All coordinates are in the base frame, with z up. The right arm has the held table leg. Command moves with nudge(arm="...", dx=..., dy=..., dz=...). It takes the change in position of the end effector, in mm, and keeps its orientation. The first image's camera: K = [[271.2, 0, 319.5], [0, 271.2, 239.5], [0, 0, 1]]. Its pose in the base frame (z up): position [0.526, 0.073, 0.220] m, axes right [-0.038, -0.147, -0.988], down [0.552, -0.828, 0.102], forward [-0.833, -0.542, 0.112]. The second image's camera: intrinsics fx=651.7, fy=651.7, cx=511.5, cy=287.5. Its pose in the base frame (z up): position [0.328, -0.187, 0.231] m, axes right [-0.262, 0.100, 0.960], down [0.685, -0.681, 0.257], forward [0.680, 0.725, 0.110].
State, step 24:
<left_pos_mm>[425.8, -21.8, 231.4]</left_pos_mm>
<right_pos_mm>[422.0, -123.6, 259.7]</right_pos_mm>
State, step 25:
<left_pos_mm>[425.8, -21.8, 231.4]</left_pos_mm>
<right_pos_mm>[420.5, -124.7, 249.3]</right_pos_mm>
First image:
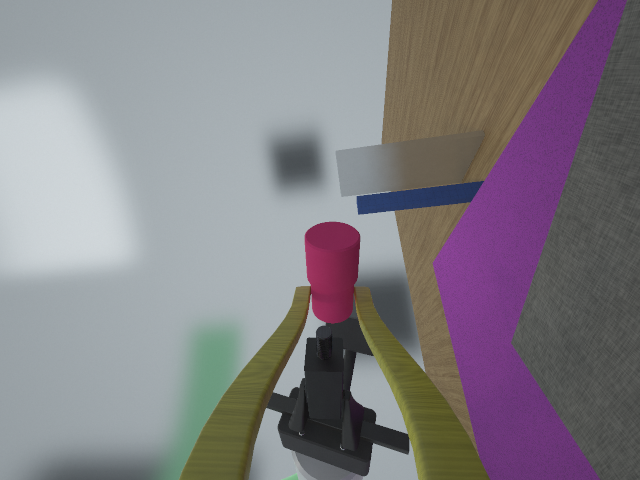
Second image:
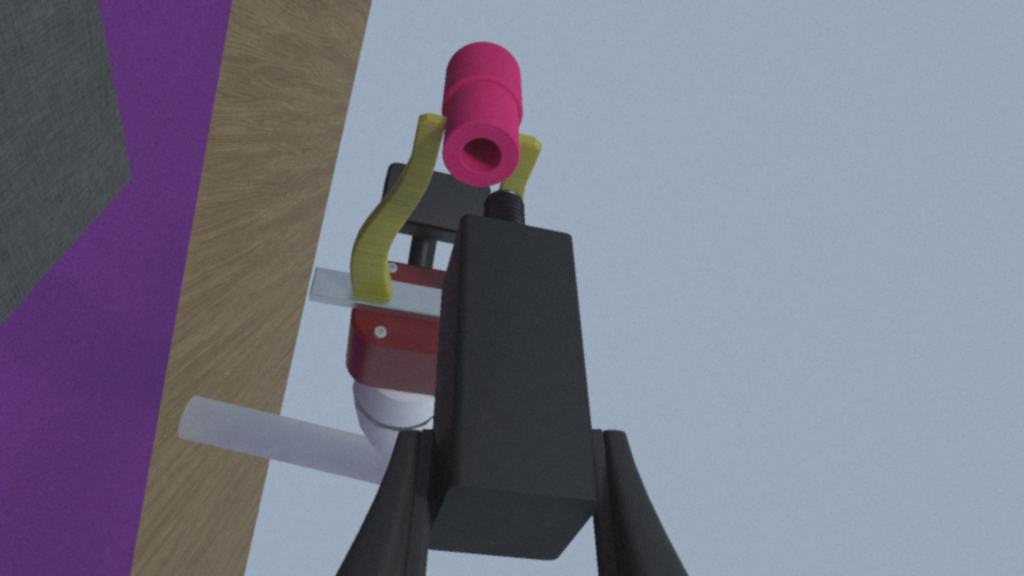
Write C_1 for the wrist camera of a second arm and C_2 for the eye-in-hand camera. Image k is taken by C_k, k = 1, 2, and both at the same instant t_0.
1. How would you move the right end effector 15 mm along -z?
nudge(arm="right", dx=0.0, dy=0.0, dz=-15.0)

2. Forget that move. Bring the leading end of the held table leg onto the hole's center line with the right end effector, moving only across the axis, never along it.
nudge(arm="right", dx=4.7, dy=-0.6, dz=-5.0)
